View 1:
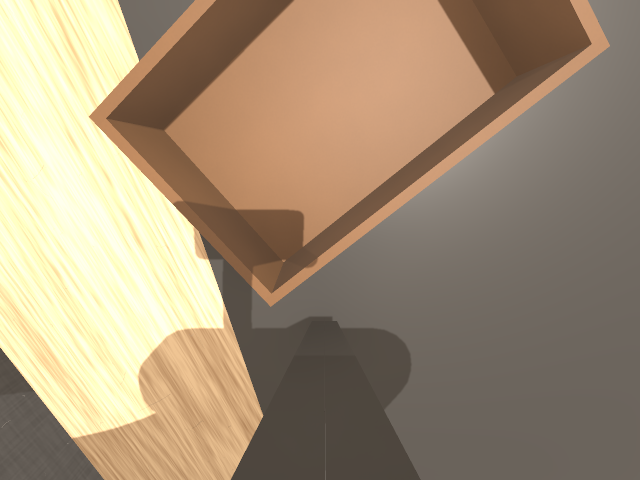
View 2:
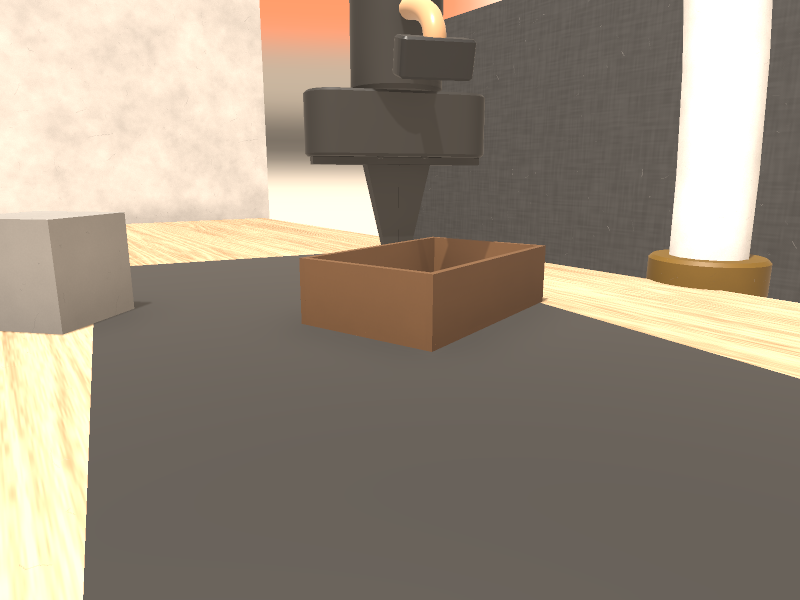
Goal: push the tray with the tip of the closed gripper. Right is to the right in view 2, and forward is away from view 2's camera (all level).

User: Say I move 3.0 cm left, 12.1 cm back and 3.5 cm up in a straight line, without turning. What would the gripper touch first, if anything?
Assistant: The tray
